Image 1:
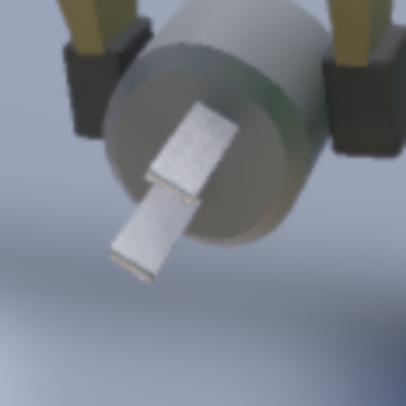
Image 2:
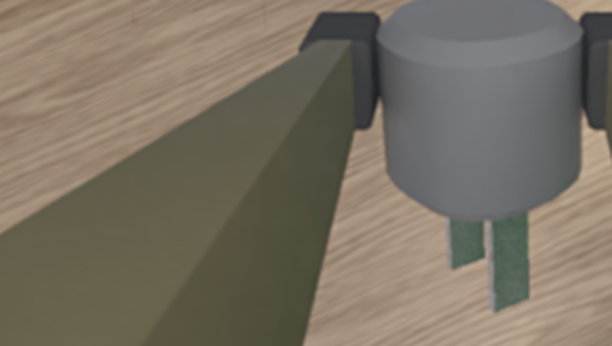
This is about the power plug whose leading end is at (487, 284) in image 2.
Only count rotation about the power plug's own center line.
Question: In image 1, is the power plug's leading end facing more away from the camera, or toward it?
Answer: toward

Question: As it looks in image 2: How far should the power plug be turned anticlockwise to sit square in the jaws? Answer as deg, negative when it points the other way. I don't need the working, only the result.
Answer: -31

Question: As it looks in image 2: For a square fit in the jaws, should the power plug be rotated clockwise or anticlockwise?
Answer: clockwise
